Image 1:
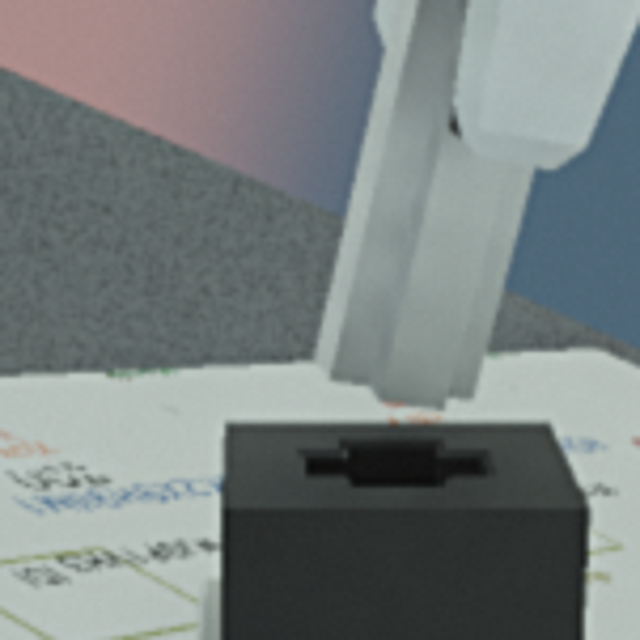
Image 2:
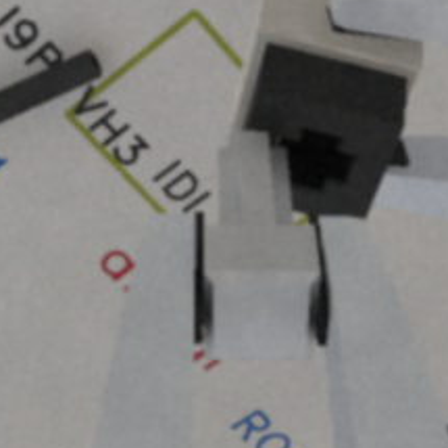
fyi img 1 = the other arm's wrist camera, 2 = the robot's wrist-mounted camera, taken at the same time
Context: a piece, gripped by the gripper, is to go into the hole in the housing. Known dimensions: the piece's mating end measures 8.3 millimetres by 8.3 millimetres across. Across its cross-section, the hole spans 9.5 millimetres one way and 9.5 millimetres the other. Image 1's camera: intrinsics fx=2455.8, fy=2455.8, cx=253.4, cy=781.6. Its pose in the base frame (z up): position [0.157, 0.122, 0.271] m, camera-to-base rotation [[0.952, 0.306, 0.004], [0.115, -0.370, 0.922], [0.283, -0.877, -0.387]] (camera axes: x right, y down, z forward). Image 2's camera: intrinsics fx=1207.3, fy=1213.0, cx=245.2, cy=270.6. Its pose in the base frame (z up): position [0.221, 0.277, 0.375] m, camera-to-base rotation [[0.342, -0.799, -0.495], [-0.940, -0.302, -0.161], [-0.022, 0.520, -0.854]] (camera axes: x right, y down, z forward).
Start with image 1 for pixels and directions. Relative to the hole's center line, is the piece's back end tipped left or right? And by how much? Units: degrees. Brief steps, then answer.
Tip at (393, 379)
10 mm back along its center line: (437, 202)
If it were straight, that would be at (397, 194)
The difference has a component of 39.6 px right
At about 18.76 px/mm, that's 39.6 / 18.76 = 2.1 mm
Its back end leans asin(2.1 / 10) = 12° that way, so its tip points left
=> 12° right
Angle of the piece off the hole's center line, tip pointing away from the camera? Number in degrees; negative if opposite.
5
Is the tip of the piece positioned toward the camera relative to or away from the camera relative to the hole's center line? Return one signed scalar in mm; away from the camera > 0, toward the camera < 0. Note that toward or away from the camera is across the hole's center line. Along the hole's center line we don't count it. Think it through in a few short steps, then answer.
Image 1: tip at (393, 379), hole at (395, 462)
Image 2: tip at (251, 160), hole at (312, 162)
Let g be the gap along the axis, d the offset away from image 1's camera, and s the offset to the right in image 1
s ≈ -0.2 mm
In image 1 it looks 4.5 mm out along the axis: 0.97 g + 0.25 d = 4.5
In image 2 it looks -7.5 mm across the axis (right is positive): -0.98 d + 0.22 s = -7.5
Solving: g = 2.7 mm, d = 7.6 mm
=> 7.6
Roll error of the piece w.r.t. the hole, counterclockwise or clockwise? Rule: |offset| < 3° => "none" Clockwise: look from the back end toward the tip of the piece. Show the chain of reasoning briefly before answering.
Across its tip, its midline runs from (321, 369) to (464, 389)
Matched to the hole, that would run from (319, 364) to (466, 394)
So it's rolled about 12° counterclockwise
=> counterclockwise
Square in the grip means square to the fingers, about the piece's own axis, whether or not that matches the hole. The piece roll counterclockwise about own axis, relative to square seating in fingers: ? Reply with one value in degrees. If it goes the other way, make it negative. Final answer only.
1
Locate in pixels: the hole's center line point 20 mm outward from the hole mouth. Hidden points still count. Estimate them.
(404, 68)
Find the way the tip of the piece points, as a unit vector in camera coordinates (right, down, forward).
[-0.21, 0.87, 0.46]
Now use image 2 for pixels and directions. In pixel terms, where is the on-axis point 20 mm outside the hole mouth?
(298, 279)
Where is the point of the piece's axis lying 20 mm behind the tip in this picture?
(257, 256)
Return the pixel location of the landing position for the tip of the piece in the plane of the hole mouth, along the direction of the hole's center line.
(254, 146)
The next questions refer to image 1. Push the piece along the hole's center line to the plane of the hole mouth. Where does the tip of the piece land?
(392, 427)
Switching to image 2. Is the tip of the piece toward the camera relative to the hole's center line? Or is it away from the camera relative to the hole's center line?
toward
